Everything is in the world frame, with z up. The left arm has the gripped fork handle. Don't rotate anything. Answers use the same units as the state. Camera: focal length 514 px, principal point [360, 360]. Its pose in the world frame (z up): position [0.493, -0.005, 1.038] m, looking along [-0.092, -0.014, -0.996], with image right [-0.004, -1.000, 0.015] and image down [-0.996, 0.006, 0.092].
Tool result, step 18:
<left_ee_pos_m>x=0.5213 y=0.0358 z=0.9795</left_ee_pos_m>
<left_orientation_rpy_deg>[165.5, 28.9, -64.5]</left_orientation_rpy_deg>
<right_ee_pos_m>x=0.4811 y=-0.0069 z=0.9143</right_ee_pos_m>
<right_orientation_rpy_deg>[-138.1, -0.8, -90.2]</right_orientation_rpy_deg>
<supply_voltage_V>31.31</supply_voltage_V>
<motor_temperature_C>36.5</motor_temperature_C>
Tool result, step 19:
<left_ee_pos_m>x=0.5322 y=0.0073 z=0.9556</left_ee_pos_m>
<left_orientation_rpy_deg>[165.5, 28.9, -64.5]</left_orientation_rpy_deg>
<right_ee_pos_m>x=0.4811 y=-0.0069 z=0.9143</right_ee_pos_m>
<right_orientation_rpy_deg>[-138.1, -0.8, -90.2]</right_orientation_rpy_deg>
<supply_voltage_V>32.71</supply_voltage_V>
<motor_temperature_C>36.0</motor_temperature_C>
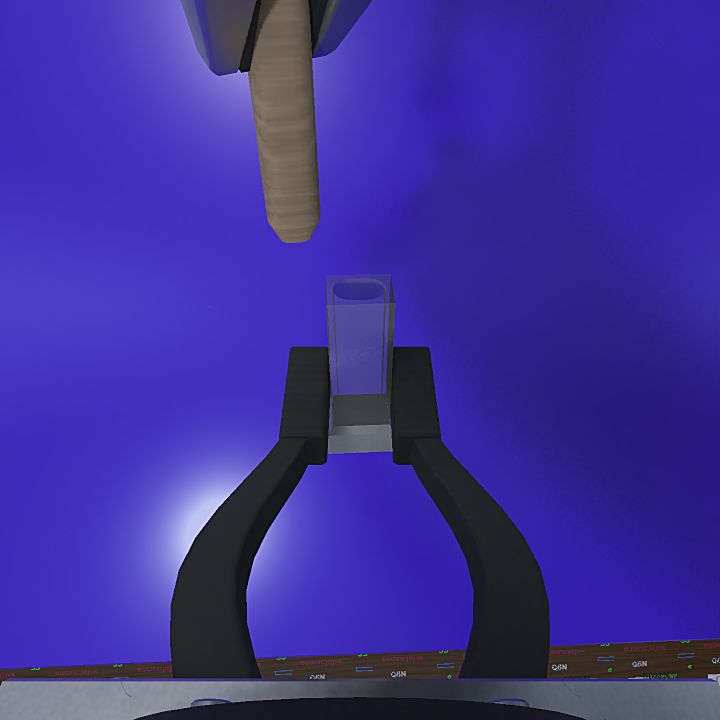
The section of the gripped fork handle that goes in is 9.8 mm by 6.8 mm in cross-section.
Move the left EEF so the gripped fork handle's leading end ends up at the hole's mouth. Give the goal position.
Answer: x=0.5228 y=-0.0047 z=0.9485

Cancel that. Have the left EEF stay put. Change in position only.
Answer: x=0.0000 y=0.0000 z=0.0000
